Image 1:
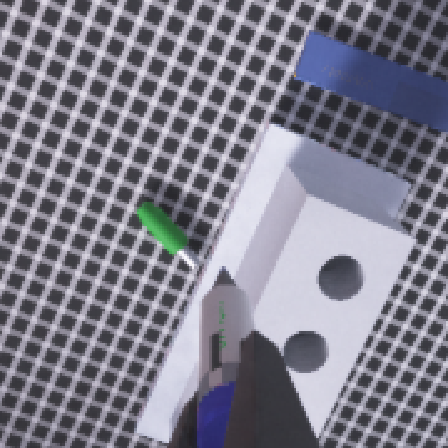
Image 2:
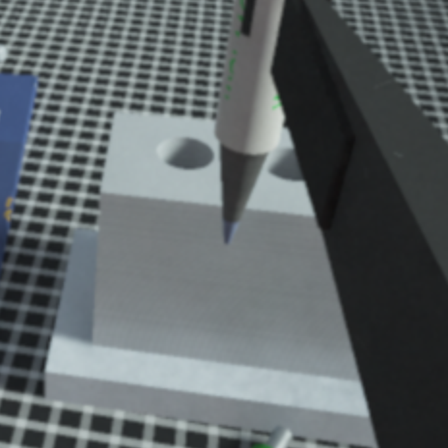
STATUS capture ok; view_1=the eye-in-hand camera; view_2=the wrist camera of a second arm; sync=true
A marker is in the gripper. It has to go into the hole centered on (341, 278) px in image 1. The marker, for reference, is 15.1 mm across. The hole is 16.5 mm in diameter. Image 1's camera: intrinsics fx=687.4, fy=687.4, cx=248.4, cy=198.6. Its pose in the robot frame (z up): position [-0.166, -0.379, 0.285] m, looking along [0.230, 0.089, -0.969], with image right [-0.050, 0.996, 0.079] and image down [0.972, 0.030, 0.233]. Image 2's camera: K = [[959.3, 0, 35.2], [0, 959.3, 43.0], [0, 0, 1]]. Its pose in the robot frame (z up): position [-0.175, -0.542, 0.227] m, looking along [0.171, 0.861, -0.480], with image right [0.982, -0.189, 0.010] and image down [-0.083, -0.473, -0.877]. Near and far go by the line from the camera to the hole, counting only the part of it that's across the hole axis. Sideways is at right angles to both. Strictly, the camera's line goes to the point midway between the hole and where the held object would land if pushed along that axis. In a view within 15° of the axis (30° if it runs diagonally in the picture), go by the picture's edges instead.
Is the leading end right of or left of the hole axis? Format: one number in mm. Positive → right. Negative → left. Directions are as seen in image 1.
-36
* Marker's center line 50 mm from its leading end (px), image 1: (227, 335)
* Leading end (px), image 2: (226, 242)
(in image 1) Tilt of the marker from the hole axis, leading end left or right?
Right
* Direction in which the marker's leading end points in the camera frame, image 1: [-0.06, -0.26, 0.96]
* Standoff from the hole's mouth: 1 mm
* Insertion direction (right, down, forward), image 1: [-0.08, -0.23, 0.97]
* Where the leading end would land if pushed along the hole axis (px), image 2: (226, 245)
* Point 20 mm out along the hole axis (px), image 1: (354, 300)
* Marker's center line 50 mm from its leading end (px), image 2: (257, 73)
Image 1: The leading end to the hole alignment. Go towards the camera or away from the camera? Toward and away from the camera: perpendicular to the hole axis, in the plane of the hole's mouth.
Away
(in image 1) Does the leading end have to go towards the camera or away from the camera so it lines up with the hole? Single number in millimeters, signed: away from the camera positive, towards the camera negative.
19
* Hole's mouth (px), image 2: (185, 152)
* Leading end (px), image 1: (223, 268)
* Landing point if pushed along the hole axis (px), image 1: (223, 267)
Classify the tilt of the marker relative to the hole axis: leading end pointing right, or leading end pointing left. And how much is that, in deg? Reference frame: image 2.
Left, 2 degrees
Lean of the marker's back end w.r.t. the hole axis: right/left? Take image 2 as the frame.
Right
